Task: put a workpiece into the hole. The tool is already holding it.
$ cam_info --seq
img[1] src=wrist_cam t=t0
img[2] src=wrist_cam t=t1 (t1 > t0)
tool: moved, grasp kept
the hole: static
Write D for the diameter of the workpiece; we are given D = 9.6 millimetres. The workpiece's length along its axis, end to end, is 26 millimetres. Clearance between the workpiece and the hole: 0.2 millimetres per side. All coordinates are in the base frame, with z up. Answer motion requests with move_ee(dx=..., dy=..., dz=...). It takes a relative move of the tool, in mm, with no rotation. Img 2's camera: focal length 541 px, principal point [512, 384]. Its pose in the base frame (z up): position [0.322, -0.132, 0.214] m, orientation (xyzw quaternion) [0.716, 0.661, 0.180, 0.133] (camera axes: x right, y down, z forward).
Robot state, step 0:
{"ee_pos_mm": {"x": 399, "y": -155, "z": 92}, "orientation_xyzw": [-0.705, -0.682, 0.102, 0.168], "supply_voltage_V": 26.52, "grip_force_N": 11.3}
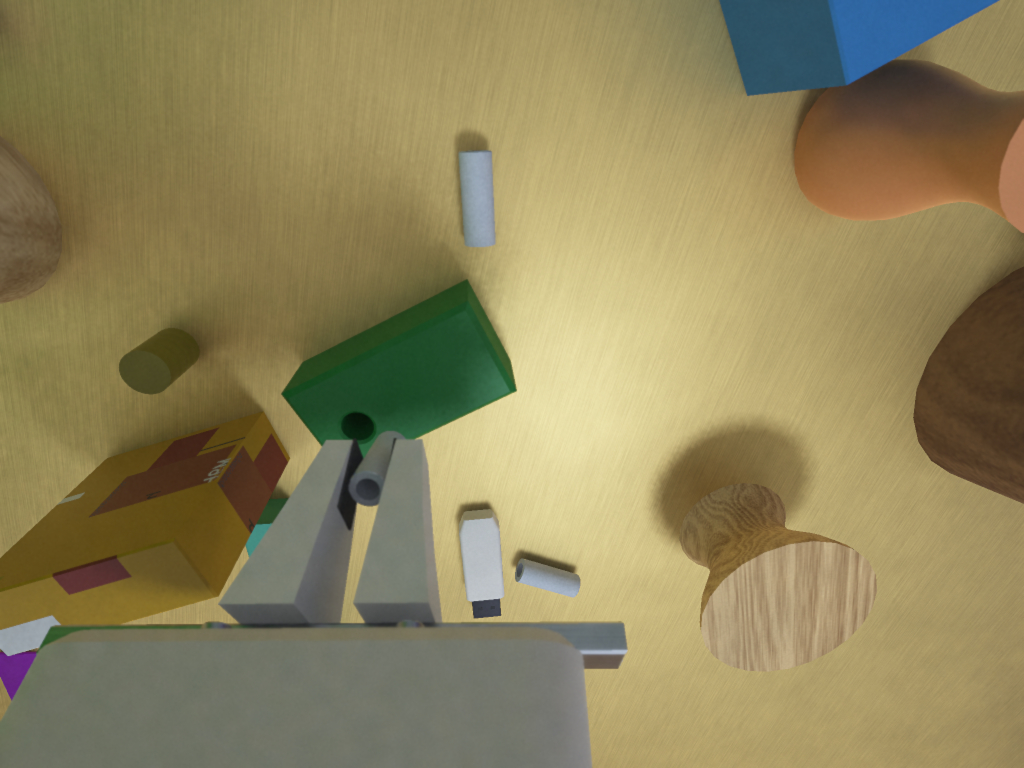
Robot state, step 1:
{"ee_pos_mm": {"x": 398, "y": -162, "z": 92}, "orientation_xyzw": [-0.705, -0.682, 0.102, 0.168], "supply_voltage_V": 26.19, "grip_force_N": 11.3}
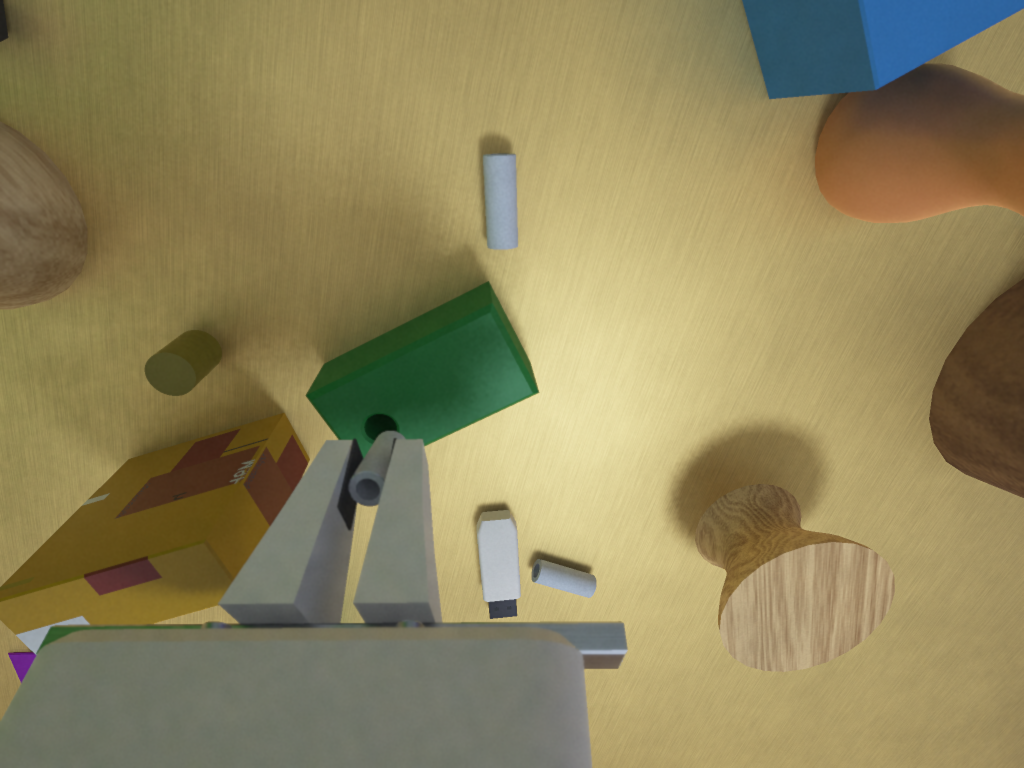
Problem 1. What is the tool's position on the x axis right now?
398 mm

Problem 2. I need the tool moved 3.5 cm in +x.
move_ee(dx=35, dy=0, dz=0)

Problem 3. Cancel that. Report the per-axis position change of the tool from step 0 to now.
{"x": -1, "y": -7, "z": 0}
